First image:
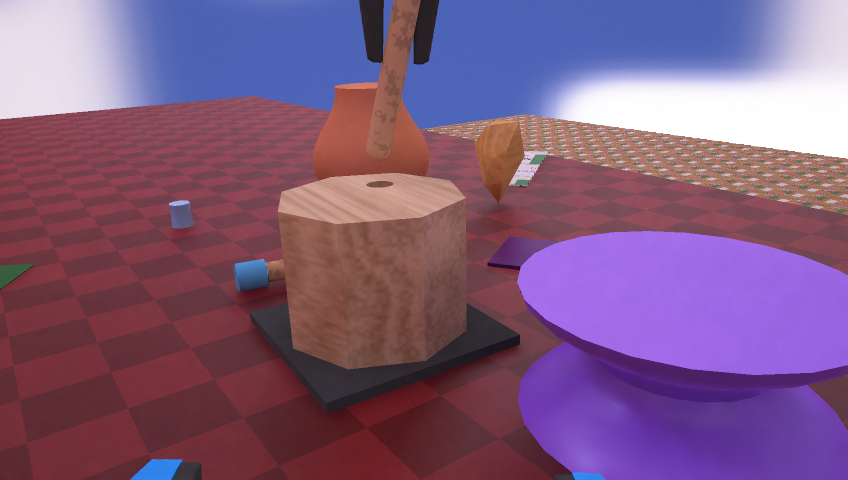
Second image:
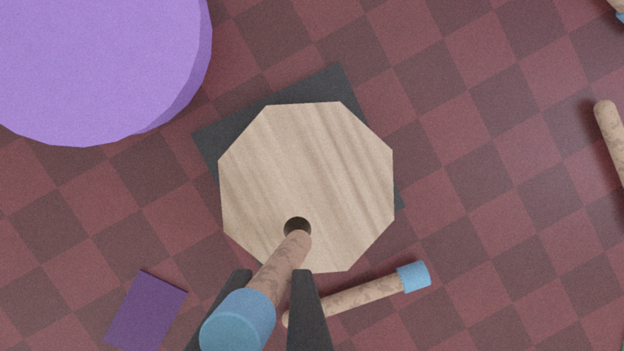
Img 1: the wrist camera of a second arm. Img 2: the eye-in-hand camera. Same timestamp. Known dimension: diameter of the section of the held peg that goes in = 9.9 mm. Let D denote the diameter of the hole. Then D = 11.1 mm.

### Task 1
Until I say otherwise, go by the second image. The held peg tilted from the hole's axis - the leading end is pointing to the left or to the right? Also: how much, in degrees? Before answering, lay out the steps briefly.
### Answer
Leading end at (301, 239)
50 mm back along its center line: (266, 289)
If it were straight, that would be at (310, 291)
The difference has a component of 43.4 px to the left
At about 3.69 px/mm, that's 43.4 / 3.69 = 11.8 mm
Its rear end leans asin(11.8 / 50) = 14° that way, so its leading end points to the right
Answer: Right, 14°
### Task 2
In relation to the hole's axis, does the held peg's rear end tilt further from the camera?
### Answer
No
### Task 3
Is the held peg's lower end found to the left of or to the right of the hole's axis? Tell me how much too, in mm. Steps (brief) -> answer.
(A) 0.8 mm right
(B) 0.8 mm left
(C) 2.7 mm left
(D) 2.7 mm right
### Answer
Leading end at (301, 239), hole at (297, 230)
Gap along the axis ≈ 9.8 mm
Pushed straight in, it lands at (299, 232)
Its miss has a component of 1.9 px to the right
Scale that way ≈ 2.52 px/mm
Offset = 1.9 / 2.52 = 0.8 mm
Answer: A
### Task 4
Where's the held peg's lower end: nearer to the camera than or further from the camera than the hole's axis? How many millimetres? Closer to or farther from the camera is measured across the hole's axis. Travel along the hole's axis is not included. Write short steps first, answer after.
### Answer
The second image: leading end at (301, 239), hole at (297, 230)
The first image: leading end at (376, 159), hole at (379, 184)
Let g be the gap along the axis, d the offset away from the second image's camera, and s the offset to the right in the second image
s ≈ 0.7 mm
In the second image it looks 3.7 mm out along the axis: 0.26 g + 0.96 d - 0.01 s = 3.7
In the first image it looks 9.8 mm out along the axis: 0.97 g + 0.24 d - 0.05 s = 9.8
Solving: g = 9.8 mm, d = 1.2 mm
Answer: Further, 1.2 mm
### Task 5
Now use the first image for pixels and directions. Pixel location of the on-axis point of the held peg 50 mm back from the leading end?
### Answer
(401, 31)
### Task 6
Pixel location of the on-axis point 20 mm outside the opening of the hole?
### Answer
(377, 134)
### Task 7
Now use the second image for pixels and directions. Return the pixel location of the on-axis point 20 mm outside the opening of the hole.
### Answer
(299, 244)
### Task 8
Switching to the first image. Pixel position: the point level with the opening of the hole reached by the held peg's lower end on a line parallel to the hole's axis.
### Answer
(377, 183)
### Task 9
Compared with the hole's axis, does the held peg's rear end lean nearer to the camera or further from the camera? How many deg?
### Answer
0°
